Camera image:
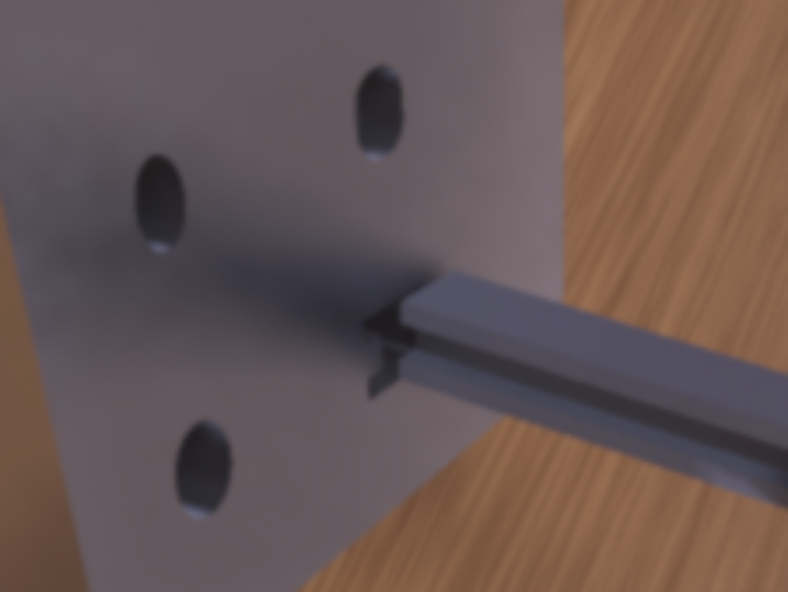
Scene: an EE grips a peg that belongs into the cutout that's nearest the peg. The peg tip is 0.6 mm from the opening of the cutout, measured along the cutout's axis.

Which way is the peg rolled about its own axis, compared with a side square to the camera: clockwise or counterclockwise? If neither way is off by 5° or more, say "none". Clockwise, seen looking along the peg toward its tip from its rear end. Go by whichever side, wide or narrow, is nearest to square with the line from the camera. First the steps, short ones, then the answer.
Across its tip, its midline runs from x=426, y=360 to x=428, y=285
Square to the camera, that would run from x=411, y=364 to x=442, y=282
So it's rolled about 34° counterclockwise
Answer: counterclockwise
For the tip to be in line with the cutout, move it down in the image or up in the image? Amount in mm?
down, 2.8 mm
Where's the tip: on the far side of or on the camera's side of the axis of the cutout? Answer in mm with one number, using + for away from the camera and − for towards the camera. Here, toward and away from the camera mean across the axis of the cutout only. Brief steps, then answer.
Tip at x=427, y=323, cutout at x=396, y=341
Gap along the axis ≈ 0.6 mm
Pushed straight in, it lands at x=422, y=322
Its miss has a component of 17.8 px away from the camera
Scale that way ≈ 5.24 px/mm
Offset = 17.8 / 5.24 = 3.4 mm
Answer: 3.4
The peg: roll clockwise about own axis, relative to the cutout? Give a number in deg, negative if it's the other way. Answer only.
3
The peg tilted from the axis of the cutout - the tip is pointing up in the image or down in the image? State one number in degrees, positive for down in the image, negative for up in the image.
-1
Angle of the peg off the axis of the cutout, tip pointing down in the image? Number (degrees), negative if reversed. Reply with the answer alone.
-1
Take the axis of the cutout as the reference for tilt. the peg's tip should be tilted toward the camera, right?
no
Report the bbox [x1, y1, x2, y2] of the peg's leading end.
[399, 272, 453, 375]
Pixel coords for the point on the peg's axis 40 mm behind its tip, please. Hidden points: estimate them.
x=755, y=430
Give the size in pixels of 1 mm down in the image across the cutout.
9.3
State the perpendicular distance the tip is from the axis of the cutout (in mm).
4.4 mm
